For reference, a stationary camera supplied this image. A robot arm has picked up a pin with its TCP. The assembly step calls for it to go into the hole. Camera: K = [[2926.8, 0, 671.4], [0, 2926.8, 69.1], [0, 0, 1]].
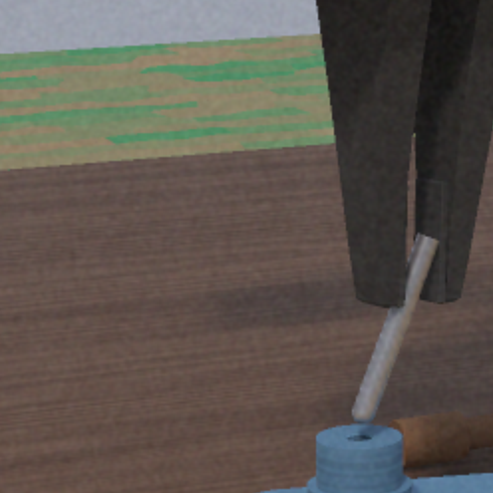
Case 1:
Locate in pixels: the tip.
(359, 423)
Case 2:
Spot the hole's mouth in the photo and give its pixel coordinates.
(359, 436)
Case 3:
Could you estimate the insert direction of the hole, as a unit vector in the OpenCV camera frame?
[-0.01, 0.99, 0.17]
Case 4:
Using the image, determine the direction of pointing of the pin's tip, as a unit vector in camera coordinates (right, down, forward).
[-0.34, 0.94, -0.08]
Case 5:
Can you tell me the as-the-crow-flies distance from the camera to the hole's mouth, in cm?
63.2 cm
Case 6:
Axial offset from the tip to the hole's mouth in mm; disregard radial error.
3.5 mm
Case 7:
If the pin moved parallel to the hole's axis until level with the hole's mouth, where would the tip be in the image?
(359, 439)
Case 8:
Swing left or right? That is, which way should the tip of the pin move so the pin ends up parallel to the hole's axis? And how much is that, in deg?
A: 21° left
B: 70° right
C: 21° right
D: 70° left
C
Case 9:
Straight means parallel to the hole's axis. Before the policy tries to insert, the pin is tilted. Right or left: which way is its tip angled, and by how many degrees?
Left, 21 degrees
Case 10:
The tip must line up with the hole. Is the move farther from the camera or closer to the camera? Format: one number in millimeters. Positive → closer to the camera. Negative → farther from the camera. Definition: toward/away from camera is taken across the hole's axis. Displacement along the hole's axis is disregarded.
-1.7
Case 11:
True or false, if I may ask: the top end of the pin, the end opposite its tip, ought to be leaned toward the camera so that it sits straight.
True
